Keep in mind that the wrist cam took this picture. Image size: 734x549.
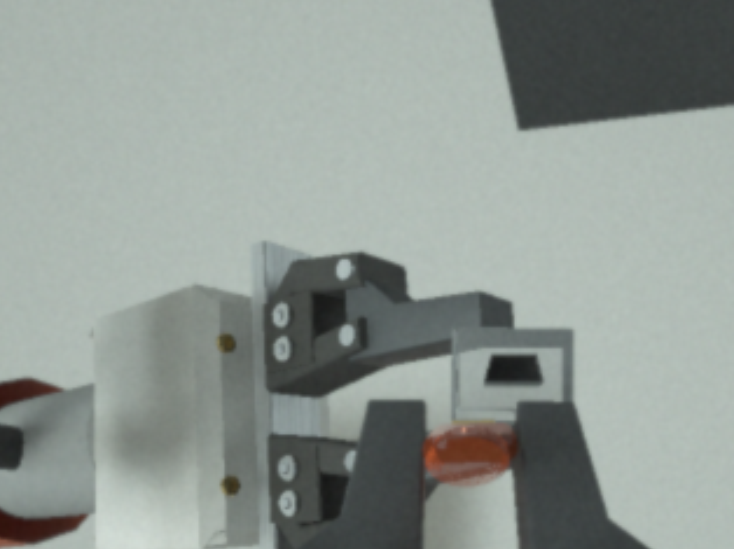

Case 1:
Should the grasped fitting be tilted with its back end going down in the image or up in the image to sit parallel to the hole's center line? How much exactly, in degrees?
8 degrees up
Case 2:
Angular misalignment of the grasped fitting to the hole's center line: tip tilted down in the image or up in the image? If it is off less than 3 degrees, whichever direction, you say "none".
Up
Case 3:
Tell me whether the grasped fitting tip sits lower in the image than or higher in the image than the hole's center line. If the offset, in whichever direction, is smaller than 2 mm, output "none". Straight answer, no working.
Lower
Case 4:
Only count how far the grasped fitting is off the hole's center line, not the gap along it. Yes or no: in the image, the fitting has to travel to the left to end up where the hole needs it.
No
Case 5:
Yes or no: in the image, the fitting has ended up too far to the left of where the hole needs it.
Yes
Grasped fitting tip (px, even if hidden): x=473, y=431
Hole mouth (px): x=513, y=367
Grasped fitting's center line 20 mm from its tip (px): x=470, y=445
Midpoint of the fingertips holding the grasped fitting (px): x=470, y=431
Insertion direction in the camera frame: [0.06, 0.04, 1.00]
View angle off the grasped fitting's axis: 6 degrees
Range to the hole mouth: 13.5 cm
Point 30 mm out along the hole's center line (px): x=521, y=339
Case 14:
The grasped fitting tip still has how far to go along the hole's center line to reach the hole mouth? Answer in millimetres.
Hard to tell from nearly end-on: probably 0 to 14 mm. A side view would help.
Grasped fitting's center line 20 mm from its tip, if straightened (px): x=471, y=424
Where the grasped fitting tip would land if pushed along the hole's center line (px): x=474, y=431
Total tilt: 8 degrees
